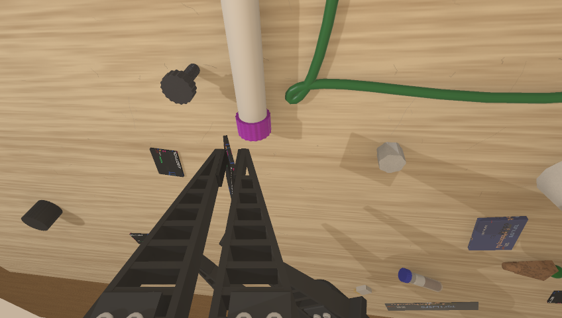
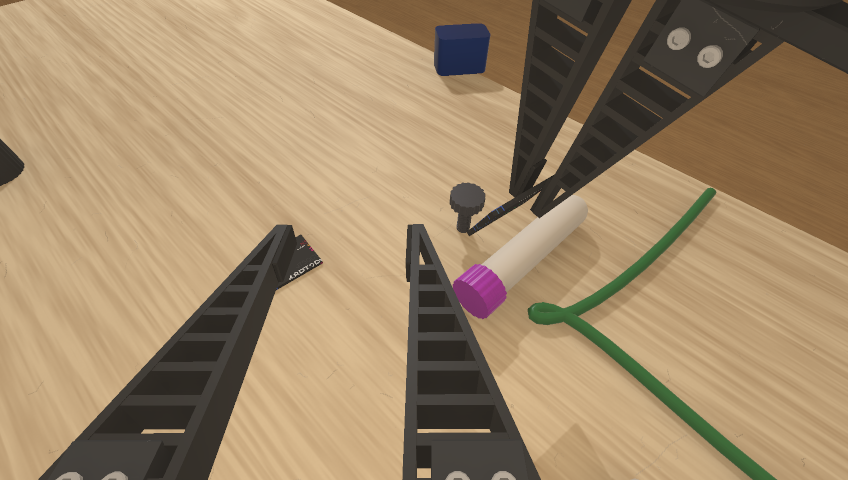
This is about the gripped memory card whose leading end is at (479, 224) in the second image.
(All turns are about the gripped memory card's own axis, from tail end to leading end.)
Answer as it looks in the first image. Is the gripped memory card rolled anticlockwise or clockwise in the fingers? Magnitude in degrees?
Anticlockwise, 18°
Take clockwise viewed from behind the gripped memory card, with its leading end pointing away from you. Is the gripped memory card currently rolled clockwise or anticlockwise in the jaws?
Anticlockwise
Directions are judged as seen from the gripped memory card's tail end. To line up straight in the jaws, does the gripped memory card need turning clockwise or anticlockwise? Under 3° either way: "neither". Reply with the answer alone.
Clockwise
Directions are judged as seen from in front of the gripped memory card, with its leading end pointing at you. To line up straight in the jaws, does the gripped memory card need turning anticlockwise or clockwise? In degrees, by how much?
Anticlockwise, 18°
